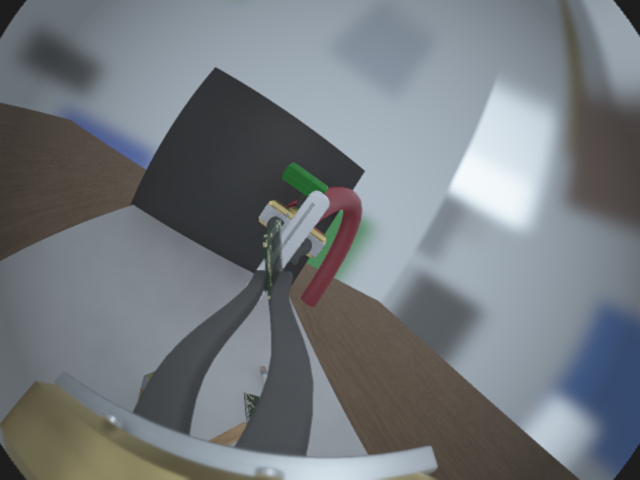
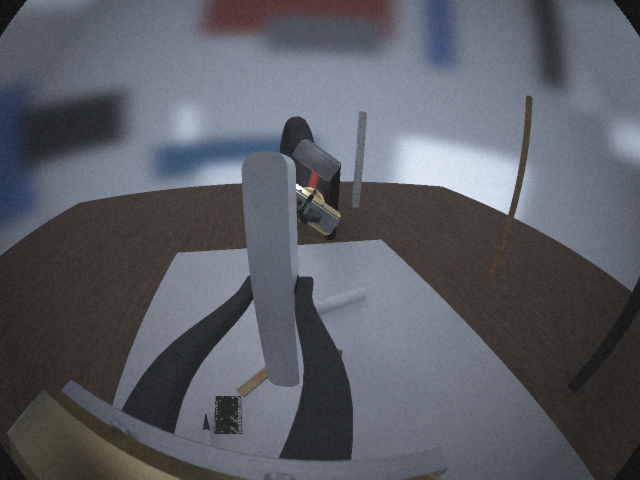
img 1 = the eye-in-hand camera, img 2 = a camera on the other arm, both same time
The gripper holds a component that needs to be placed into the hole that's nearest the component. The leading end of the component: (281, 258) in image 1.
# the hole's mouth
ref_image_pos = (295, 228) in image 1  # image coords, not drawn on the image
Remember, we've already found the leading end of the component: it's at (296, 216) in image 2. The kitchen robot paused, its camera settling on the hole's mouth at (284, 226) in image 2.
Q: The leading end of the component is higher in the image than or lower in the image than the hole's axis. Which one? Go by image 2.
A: lower

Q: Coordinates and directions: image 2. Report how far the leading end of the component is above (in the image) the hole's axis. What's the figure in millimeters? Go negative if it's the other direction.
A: -7.5

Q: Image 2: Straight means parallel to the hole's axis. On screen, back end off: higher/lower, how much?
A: Lower, 8°

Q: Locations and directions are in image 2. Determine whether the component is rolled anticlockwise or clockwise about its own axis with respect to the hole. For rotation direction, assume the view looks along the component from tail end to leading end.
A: anticlockwise
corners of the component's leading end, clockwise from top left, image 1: (278, 218), (281, 218), (284, 293), (281, 293)
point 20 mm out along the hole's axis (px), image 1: (293, 233)
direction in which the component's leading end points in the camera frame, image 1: [0.05, -0.36, 0.93]
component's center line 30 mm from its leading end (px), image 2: (299, 215)
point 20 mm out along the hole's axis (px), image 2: (290, 218)
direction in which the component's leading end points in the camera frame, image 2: [0.00, 0.16, -0.99]
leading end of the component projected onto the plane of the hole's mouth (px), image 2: (283, 239)
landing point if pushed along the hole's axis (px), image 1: (291, 236)
